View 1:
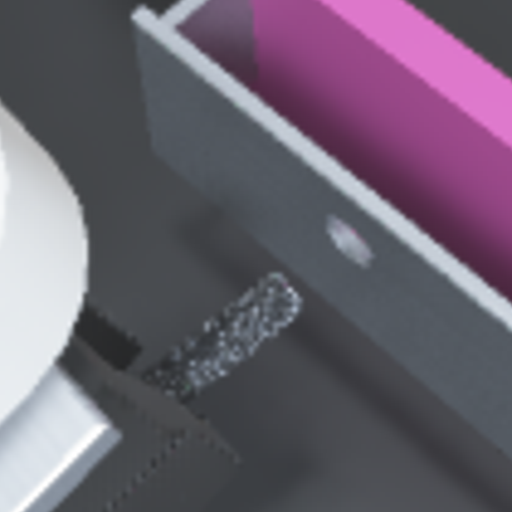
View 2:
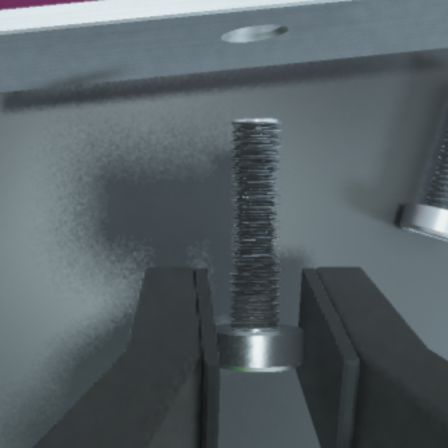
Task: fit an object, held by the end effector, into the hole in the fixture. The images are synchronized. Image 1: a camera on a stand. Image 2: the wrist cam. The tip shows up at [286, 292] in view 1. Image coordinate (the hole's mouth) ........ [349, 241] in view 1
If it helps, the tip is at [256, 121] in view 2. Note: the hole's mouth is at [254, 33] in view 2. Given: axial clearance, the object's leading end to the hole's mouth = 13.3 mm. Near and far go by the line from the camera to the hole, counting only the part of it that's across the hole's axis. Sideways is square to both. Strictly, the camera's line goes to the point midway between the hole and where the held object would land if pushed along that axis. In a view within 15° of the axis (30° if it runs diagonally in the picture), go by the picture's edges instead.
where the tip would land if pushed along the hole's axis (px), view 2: [247, 34]
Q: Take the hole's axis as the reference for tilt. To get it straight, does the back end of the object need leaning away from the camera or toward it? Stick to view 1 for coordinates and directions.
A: Toward the camera
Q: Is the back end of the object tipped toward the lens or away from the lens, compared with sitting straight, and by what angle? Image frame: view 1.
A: Away from the lens, 2.3°
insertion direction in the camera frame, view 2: [-0.10, -0.99, -0.06]
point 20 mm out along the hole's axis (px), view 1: [261, 326]
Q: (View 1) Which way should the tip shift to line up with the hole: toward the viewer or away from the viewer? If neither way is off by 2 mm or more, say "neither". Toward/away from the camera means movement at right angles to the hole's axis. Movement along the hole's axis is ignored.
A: neither
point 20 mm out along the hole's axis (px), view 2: [267, 164]
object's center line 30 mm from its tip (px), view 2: [254, 314]
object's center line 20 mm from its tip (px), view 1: [187, 370]
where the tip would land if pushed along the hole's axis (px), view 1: [344, 237]
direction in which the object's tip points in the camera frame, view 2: [0.00, -1.00, -0.06]
